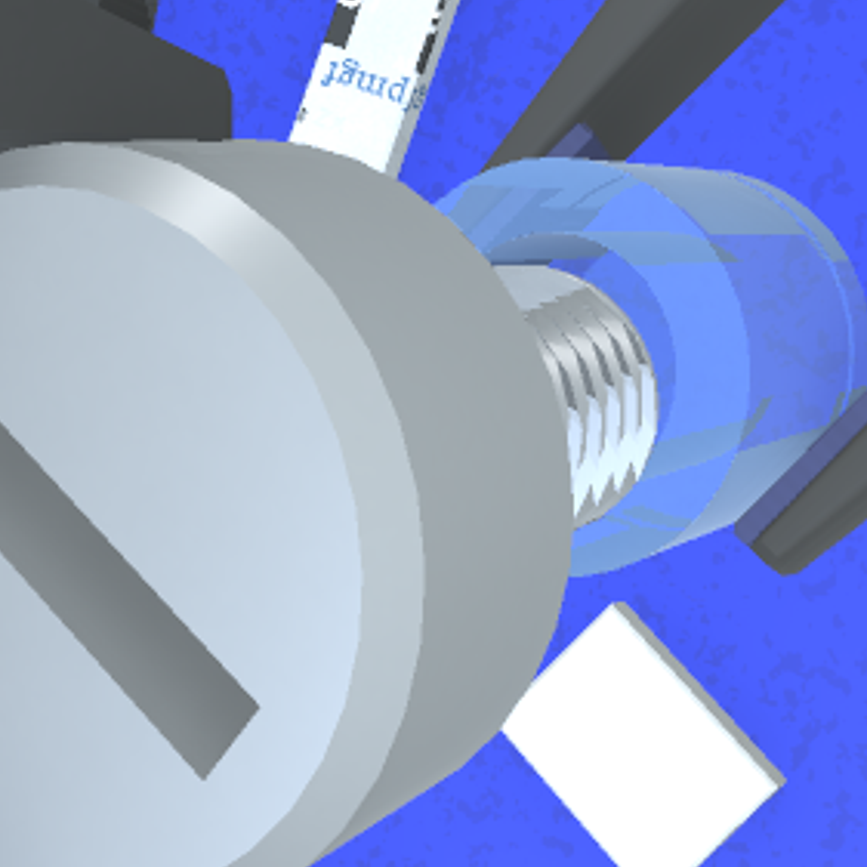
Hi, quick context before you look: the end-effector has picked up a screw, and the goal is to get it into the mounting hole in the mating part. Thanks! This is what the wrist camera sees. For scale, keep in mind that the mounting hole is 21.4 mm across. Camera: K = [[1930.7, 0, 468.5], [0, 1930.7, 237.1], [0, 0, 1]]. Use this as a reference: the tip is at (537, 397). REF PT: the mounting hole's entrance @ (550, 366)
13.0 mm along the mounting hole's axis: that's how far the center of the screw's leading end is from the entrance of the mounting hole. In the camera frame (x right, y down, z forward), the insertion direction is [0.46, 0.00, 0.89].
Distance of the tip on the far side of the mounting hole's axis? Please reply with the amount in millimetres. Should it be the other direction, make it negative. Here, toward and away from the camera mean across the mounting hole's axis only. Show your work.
Tip at (537, 397), mounting hole at (550, 366)
Gap along the axis ≈ 13.0 mm
Pushed straight in, it lands at (608, 385)
Its miss has a component of 55.1 px toward the camera
Scale that way ≈ 11.54 px/mm
Offset = 55.1 / 11.54 = 4.8 mm
So: -4.8
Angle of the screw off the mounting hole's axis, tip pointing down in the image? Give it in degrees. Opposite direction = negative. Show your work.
Tip at (537, 397)
50 mm back along its center line: (109, 526)
If it were straight, that would be at (104, 475)
The difference has a component of 52.1 px down in the image
At about 20.36 px/mm, that's 52.1 / 20.36 = 2.6 mm
Its rear end leans asin(2.6 / 50) = 3° that way, so its tip points up in the image
So: -3
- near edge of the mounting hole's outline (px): (673, 346)
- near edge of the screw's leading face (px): (651, 379)
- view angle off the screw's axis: 26°
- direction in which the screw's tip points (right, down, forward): [0.45, -0.05, 0.89]
